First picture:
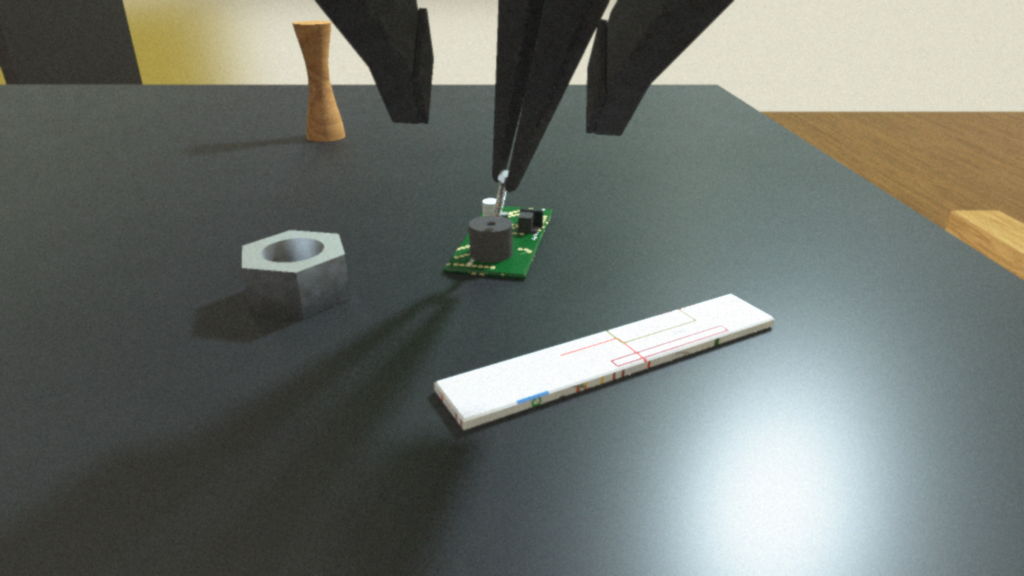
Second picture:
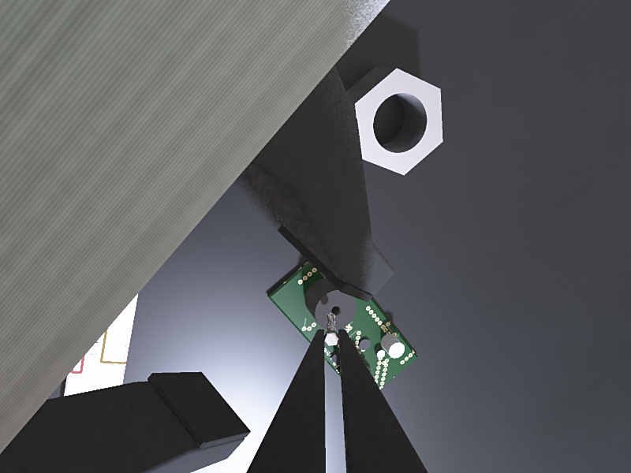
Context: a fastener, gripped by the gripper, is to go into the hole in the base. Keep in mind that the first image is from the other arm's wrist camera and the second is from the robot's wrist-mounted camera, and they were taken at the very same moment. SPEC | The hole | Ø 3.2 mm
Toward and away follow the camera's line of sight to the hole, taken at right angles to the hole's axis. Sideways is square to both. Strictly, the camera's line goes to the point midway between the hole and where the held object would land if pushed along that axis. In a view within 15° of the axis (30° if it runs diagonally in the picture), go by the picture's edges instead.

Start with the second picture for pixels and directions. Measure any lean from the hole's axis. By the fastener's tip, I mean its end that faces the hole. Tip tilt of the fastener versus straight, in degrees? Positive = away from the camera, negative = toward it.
+13°
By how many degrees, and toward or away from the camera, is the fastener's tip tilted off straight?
13 degrees, away from the camera.
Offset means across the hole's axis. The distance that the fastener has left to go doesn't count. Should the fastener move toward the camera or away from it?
away
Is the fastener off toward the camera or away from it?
toward
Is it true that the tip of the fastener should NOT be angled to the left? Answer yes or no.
no
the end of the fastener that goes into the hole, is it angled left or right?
right
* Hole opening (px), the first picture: (490, 223)
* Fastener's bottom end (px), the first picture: (496, 215)
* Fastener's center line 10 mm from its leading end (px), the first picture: (501, 193)
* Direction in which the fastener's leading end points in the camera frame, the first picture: [-0.20, 0.73, 0.65]
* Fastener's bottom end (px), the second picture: (330, 316)
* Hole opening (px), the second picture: (336, 310)
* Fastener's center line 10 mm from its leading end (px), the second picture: (331, 328)
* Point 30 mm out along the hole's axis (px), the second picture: (368, 348)
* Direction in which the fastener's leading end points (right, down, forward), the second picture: [0.01, -0.29, 0.96]
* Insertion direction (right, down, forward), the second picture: [-0.32, -0.30, 0.90]
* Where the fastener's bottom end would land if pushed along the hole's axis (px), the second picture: (326, 311)
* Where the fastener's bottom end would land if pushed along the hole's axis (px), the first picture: (496, 226)
